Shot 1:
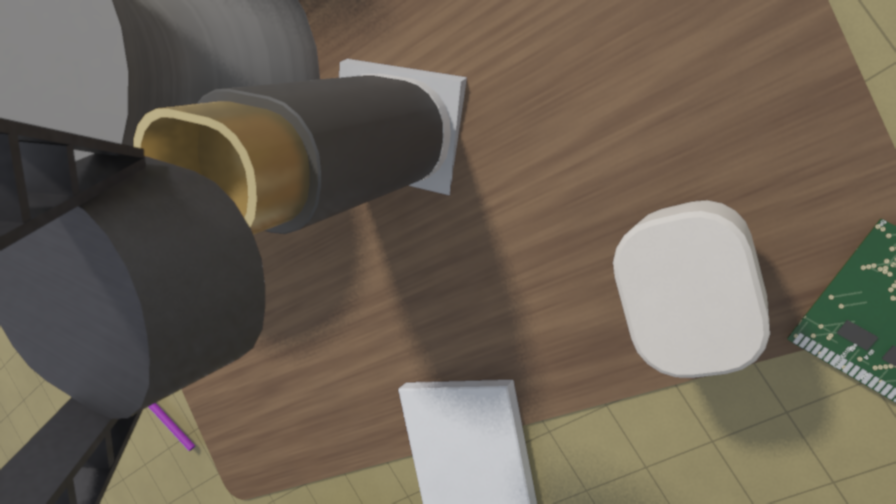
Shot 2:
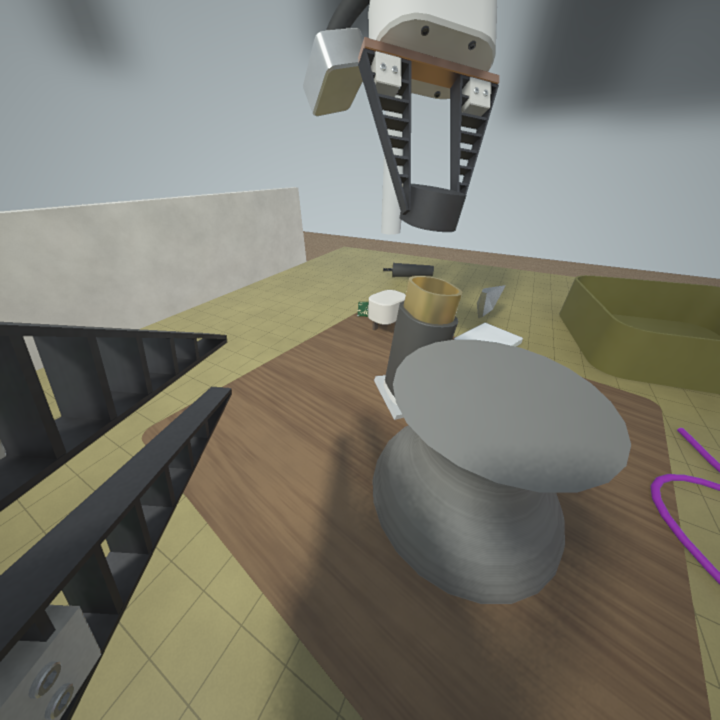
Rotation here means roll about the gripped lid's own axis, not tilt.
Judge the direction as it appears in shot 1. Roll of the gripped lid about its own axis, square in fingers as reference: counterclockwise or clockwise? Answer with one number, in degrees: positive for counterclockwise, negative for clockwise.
0.0
